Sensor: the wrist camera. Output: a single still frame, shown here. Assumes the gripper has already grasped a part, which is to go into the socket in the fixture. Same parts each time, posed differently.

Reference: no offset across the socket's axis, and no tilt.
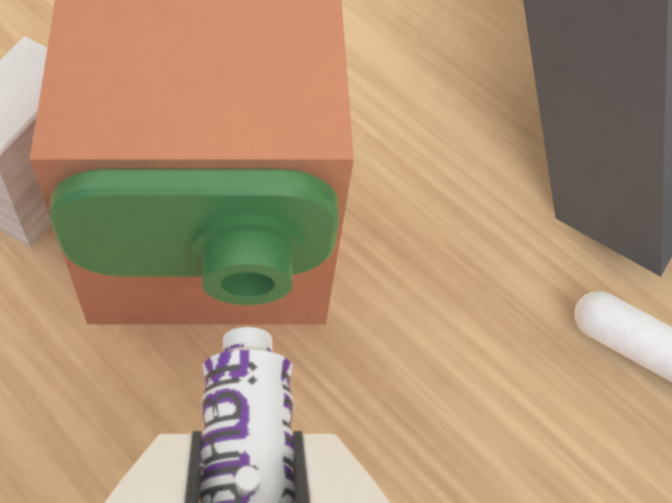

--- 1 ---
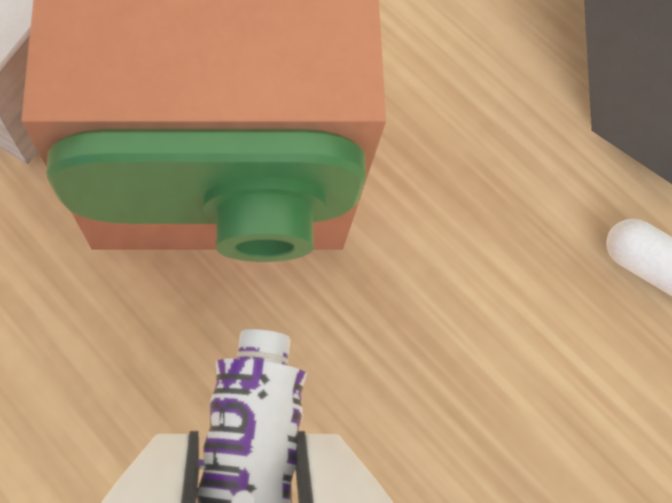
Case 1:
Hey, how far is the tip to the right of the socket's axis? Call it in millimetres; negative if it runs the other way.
0.0
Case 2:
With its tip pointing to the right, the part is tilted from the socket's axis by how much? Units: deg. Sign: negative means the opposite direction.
+8
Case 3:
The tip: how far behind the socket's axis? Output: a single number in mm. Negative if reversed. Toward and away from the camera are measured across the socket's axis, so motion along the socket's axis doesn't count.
+7.2
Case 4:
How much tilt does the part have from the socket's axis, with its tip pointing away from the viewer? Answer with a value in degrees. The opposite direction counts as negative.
-1

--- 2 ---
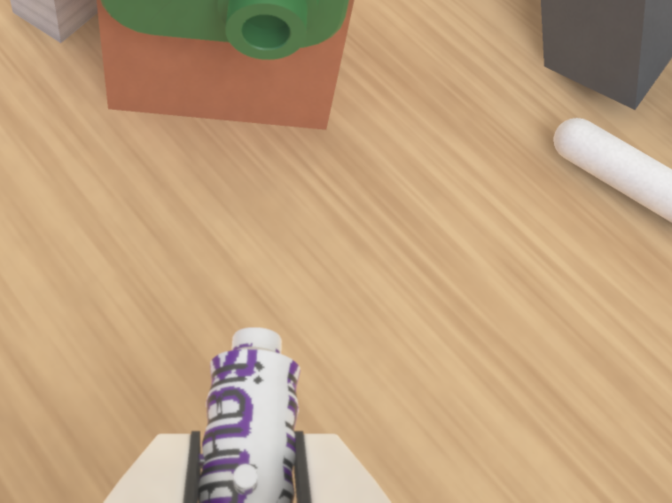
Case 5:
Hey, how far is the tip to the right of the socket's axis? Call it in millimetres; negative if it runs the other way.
+2.7
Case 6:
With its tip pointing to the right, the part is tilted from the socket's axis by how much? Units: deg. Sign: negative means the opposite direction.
0
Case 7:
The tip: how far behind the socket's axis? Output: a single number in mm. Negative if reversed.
+10.8
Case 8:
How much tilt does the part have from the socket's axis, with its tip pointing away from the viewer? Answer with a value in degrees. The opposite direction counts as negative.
0

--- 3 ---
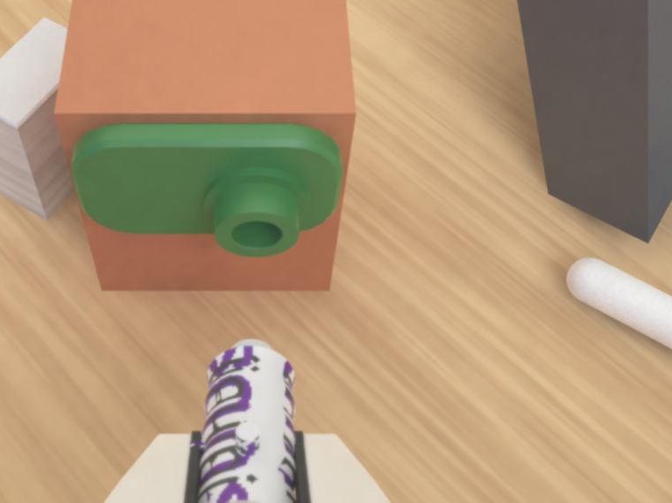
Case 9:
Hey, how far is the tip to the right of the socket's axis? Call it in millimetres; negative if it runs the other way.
-0.9
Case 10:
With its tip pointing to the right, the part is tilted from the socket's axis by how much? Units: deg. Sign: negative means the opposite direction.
+1
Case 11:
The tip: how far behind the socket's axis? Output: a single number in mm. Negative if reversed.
+3.9
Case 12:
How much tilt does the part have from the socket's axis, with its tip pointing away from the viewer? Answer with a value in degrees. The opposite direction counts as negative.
+21

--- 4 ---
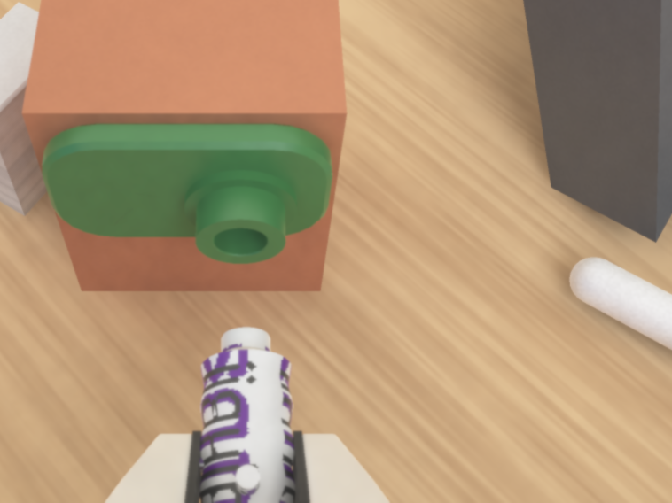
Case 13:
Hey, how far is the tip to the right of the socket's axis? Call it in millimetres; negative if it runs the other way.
+0.9
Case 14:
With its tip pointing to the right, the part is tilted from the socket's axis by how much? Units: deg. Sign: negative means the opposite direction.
-1
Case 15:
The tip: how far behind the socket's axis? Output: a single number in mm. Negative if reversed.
+4.4
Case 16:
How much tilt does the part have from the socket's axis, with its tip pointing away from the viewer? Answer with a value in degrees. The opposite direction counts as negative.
+1

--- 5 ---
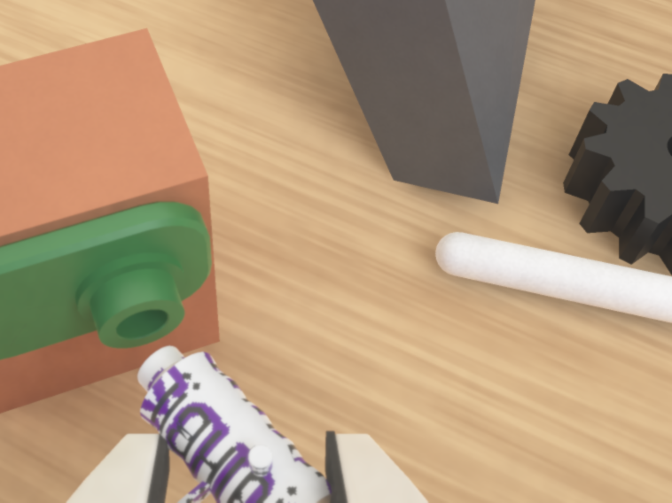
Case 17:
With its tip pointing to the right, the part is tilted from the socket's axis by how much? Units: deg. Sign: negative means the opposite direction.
-21
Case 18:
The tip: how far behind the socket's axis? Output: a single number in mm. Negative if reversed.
-3.9
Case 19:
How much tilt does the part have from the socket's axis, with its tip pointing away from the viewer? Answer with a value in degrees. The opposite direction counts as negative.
+1

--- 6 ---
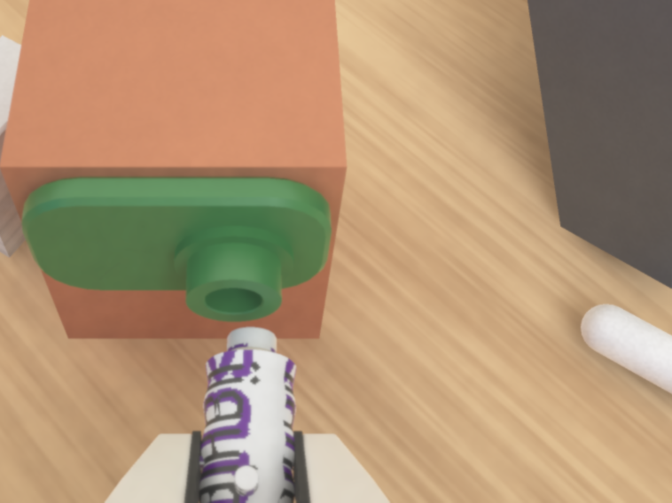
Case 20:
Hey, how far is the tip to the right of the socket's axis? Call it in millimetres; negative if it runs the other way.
+2.9
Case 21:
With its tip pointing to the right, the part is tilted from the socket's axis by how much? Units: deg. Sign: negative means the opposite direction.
+2
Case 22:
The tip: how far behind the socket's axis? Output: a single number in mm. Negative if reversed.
+7.2
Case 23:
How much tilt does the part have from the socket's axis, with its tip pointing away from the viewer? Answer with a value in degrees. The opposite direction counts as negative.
0

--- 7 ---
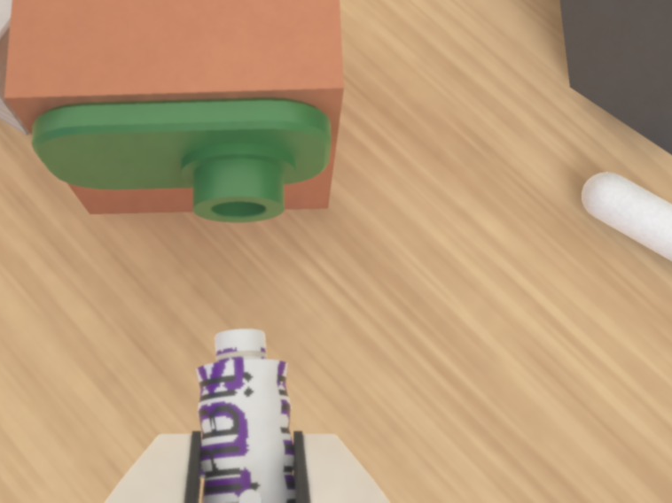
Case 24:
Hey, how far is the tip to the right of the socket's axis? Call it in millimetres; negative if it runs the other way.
0.0
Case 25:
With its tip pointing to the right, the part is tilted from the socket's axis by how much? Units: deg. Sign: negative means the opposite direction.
-3
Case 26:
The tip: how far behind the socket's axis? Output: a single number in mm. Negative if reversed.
0.0
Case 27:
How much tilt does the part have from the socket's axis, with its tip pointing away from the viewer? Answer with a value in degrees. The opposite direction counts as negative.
+2
